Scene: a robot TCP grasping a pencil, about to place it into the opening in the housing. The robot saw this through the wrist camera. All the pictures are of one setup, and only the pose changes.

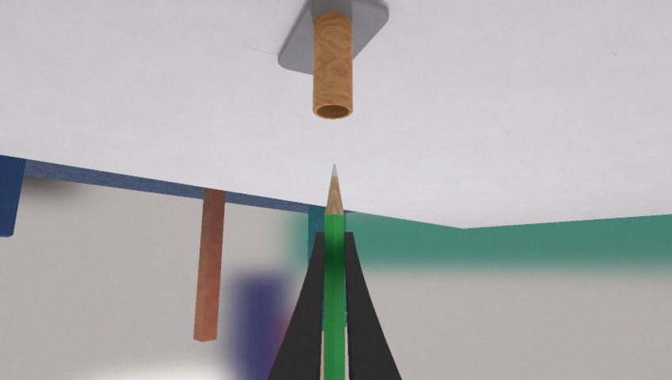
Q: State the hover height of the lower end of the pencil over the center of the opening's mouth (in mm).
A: 23.7 mm

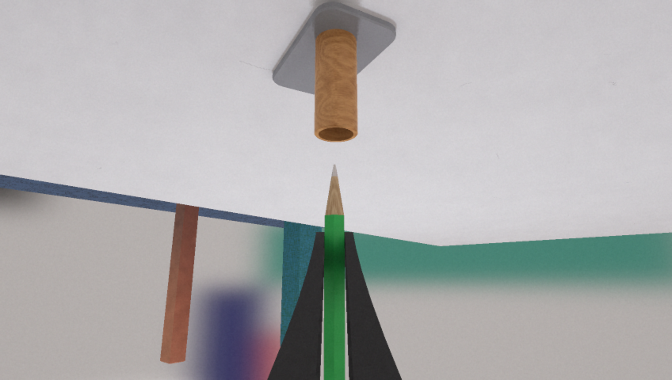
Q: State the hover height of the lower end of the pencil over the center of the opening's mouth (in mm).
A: 9.6 mm

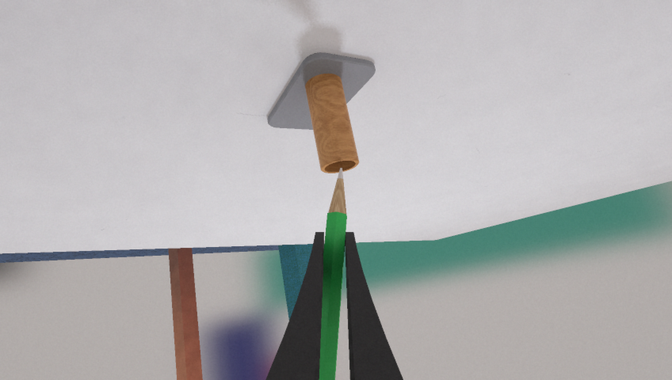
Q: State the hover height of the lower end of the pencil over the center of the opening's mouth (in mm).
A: 2.2 mm

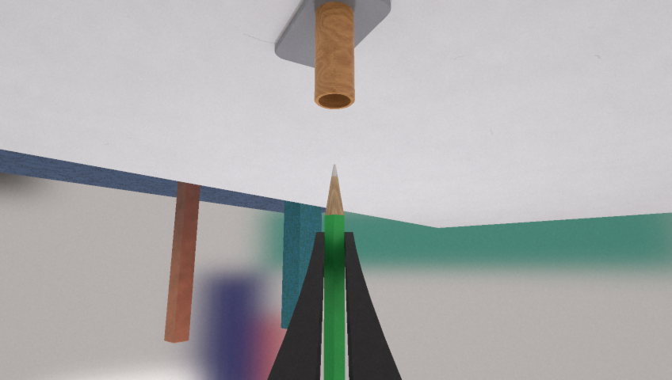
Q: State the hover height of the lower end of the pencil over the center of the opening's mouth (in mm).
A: 28.0 mm

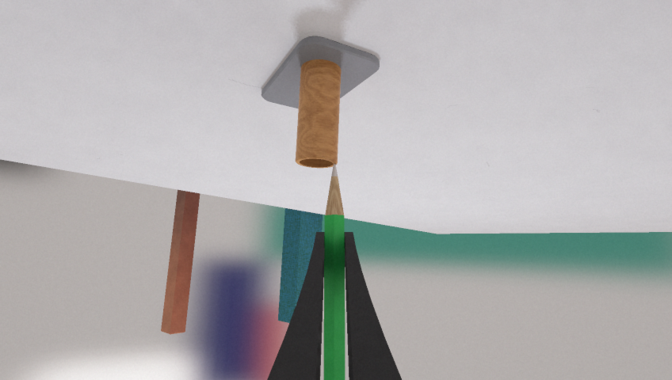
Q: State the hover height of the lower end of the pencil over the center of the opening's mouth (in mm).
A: 0.2 mm
